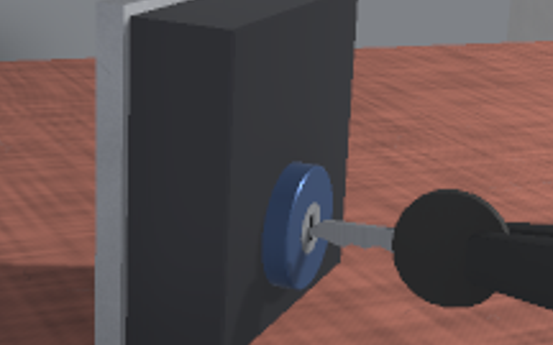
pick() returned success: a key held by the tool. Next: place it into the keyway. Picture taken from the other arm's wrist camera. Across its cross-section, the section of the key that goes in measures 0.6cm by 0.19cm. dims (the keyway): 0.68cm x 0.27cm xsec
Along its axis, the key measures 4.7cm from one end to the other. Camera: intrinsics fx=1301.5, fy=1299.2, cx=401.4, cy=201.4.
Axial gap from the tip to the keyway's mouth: 0 mm
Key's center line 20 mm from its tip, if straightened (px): (394, 245)
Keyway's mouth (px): (310, 228)
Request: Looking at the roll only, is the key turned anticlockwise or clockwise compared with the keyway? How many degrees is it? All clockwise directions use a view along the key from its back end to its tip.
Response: Unclear from this view: somewhere between 33° clockwise and 13° anticlockwise. I'd look again from closer, or from another side.
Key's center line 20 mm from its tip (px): (394, 241)
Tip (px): (311, 231)
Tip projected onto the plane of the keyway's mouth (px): (310, 231)
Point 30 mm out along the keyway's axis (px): (435, 250)
